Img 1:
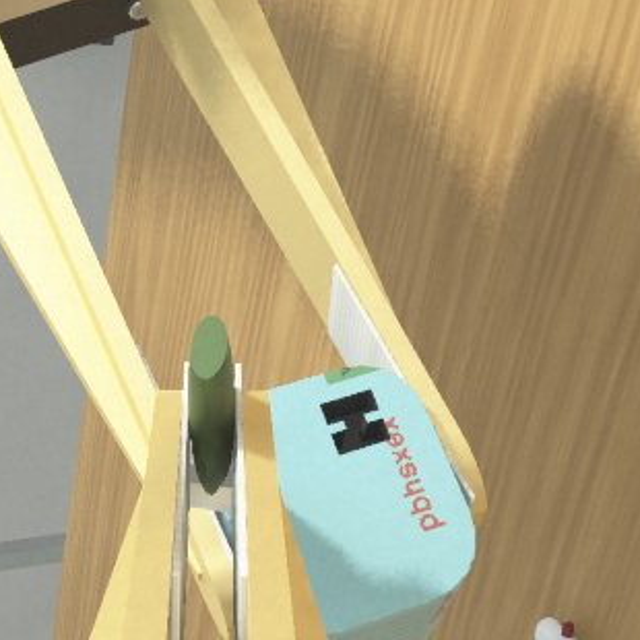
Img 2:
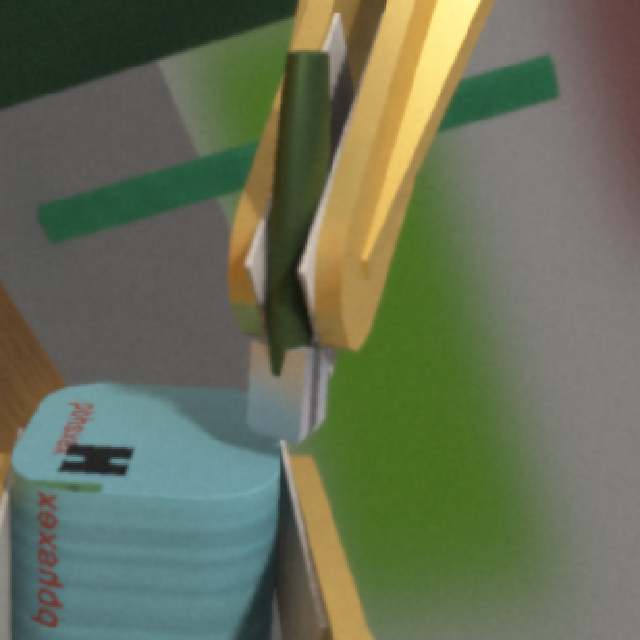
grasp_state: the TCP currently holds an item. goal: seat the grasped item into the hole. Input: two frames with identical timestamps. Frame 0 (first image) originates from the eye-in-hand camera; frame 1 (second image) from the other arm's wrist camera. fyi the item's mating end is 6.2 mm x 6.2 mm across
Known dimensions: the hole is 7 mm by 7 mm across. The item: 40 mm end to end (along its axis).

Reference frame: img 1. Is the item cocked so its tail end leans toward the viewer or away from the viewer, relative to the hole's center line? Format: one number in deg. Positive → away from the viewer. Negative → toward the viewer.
0
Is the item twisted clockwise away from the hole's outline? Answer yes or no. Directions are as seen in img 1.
Yes
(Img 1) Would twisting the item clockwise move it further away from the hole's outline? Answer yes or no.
Yes
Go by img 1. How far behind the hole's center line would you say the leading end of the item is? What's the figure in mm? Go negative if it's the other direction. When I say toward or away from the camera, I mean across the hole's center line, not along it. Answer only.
-12
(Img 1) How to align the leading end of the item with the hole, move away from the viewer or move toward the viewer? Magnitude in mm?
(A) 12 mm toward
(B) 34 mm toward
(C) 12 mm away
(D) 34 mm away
C
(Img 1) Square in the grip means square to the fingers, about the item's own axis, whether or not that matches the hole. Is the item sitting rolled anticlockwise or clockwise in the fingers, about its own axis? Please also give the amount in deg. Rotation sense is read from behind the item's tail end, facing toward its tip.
Clockwise, 8 degrees
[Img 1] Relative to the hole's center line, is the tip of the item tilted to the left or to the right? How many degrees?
Right, 1 degree
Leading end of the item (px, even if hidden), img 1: (215, 487)
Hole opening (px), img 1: (355, 421)
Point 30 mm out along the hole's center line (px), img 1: (381, 314)
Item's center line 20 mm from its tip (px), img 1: (212, 425)
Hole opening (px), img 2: (96, 459)
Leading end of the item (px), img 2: (285, 430)
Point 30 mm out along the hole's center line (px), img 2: (99, 177)
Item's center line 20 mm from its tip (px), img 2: (296, 247)
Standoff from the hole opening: 3 mm
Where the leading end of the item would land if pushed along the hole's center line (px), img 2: (284, 456)
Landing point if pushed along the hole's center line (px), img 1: (215, 495)
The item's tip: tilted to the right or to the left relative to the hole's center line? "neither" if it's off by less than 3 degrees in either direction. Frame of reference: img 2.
neither
